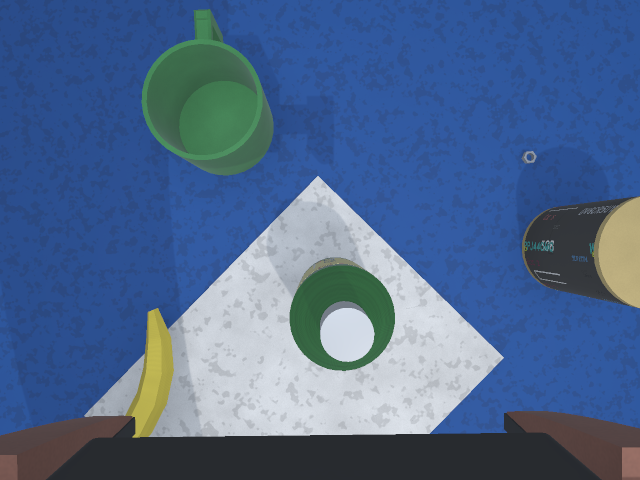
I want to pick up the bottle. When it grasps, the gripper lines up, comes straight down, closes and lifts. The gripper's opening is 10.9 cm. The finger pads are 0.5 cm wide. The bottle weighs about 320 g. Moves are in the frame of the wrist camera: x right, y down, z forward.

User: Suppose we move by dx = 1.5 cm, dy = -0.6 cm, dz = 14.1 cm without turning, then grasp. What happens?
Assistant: It's held firmly, and lifts cleanly.
